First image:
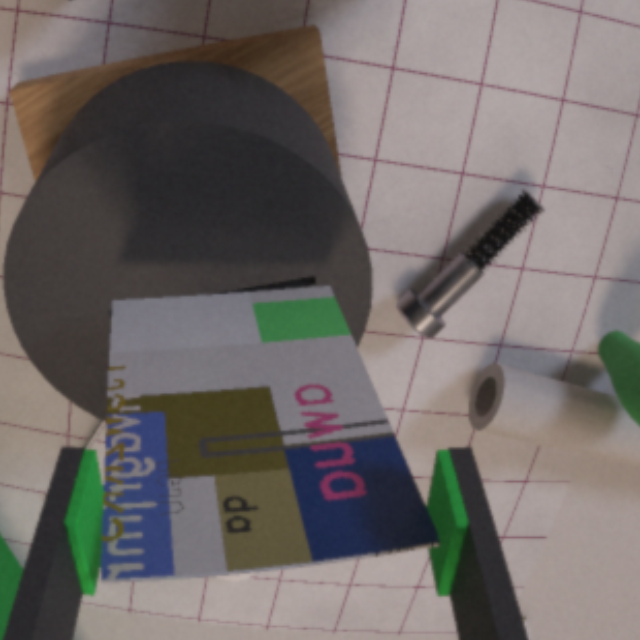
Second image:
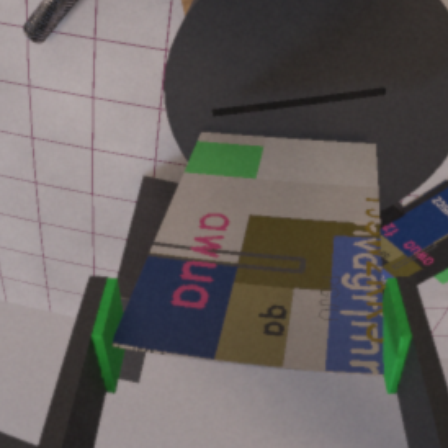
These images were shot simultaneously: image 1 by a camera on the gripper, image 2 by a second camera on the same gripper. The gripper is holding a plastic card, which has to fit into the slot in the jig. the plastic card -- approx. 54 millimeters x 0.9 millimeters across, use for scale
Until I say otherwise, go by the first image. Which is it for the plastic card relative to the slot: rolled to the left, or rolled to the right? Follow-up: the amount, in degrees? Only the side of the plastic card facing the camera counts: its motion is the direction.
9.6° right
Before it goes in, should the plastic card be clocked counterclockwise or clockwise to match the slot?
counterclockwise
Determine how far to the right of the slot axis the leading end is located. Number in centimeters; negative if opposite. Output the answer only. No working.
0.3
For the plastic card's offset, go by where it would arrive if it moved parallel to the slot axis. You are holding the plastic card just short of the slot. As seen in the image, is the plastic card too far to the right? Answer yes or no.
Yes
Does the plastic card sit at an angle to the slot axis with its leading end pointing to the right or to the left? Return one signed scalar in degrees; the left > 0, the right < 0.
4.9
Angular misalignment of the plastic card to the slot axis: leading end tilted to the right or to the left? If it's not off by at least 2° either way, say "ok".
left
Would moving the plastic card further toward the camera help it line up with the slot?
No
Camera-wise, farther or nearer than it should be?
Nearer
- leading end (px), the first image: (222, 295)
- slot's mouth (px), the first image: (211, 298)
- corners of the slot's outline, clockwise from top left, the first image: (107, 310), (315, 275), (316, 284), (110, 319)
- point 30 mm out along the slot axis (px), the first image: (210, 366)
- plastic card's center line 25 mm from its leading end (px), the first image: (233, 352)
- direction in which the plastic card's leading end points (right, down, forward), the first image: [-0.14, -0.34, 0.93]
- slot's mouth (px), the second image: (298, 102)
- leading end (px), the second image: (287, 139)
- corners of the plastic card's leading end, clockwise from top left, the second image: (205, 132), (371, 143), (370, 145), (206, 134)
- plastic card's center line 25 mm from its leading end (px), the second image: (278, 186)
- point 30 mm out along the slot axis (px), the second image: (299, 152)
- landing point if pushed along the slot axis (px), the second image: (288, 122)
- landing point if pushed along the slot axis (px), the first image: (222, 273)
